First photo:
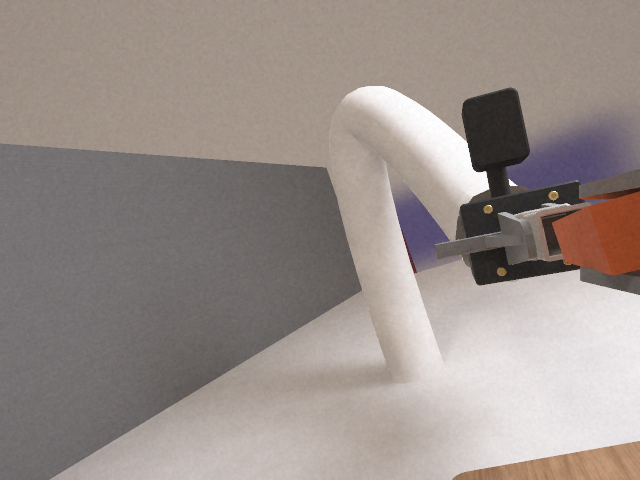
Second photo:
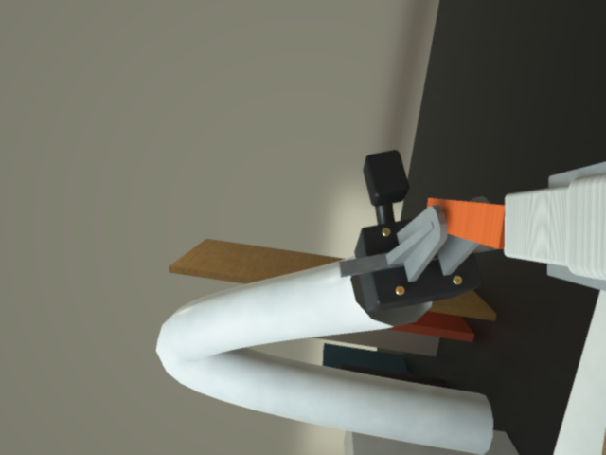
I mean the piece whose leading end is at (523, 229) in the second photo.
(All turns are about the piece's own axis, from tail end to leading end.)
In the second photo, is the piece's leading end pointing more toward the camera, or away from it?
Toward
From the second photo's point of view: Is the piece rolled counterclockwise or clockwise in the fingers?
Clockwise
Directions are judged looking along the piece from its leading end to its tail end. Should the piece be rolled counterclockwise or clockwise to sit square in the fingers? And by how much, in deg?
16° counterclockwise
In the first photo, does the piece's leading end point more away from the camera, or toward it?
Away
